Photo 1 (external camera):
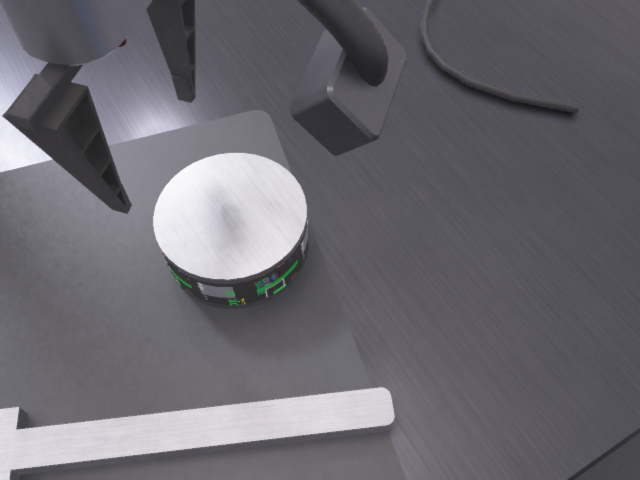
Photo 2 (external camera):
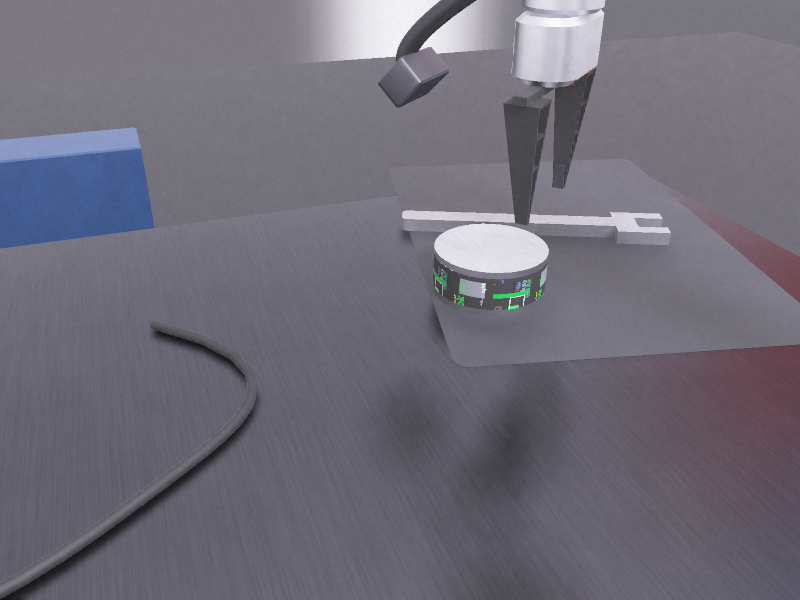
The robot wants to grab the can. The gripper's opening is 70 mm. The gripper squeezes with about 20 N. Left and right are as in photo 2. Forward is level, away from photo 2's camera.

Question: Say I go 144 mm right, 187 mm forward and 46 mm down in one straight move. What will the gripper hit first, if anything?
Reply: Nothing
